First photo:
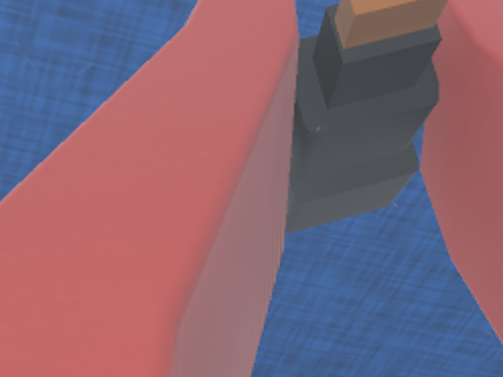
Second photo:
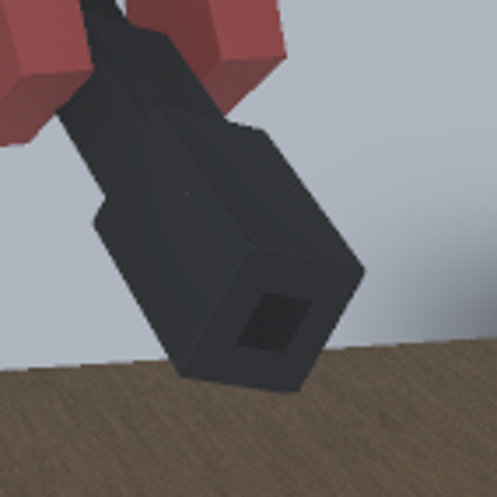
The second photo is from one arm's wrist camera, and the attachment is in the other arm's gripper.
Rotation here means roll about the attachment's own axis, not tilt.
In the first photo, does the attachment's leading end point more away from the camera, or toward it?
away

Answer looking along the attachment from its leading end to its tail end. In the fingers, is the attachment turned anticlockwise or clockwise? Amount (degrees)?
clockwise, 17.7°

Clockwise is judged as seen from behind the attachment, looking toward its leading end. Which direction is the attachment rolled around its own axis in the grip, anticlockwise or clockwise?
anticlockwise

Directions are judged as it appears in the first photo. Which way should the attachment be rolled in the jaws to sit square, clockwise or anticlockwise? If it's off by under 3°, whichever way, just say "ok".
clockwise

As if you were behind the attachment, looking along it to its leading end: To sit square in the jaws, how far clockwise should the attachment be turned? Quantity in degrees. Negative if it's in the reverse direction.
17.7
